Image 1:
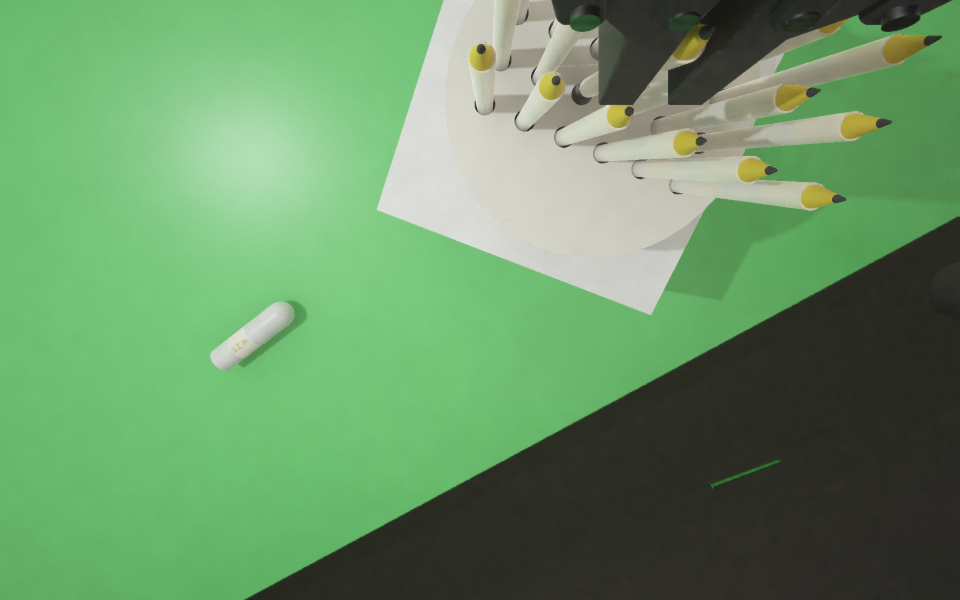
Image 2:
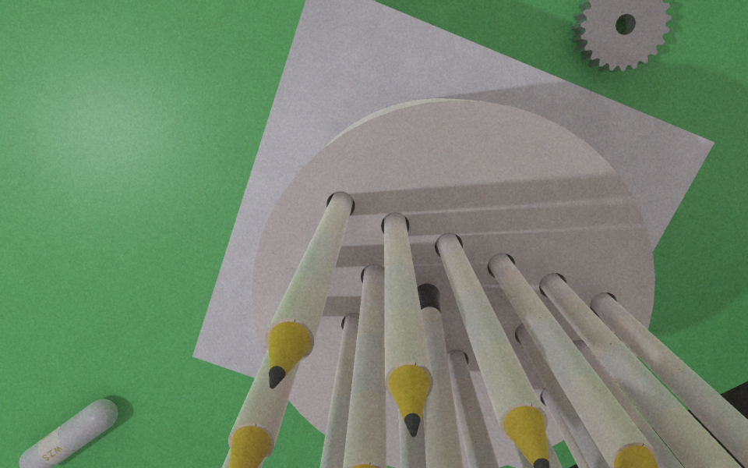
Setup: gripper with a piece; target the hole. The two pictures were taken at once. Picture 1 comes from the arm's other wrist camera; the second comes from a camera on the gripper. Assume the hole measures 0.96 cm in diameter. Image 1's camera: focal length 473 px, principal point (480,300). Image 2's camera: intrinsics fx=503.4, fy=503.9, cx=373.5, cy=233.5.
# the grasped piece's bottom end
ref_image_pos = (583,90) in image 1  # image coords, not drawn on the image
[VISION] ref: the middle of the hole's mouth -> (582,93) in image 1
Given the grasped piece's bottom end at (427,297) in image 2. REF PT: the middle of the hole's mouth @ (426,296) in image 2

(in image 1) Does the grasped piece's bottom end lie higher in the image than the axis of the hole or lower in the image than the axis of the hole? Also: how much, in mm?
Higher, 1.1 mm

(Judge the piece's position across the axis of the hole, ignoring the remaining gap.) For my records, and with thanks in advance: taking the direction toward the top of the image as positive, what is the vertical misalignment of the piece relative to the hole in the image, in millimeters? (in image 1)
+1.1 mm

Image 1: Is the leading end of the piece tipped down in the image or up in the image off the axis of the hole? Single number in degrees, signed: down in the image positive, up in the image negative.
-4.4

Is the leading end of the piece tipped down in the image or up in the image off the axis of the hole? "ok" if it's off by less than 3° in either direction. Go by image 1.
Up

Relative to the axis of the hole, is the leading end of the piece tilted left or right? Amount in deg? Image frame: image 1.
Right, 1.9°

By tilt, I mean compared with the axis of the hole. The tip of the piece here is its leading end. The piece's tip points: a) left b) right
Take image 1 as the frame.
b
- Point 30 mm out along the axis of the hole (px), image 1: (596,82)
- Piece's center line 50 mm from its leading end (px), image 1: (605,79)
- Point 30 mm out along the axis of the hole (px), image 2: (434,335)
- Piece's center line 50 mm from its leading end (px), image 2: (436,388)
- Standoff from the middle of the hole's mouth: 3.3 mm
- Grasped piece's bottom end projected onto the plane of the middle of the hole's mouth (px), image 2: (426,293)
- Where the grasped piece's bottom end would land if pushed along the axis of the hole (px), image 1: (582,91)
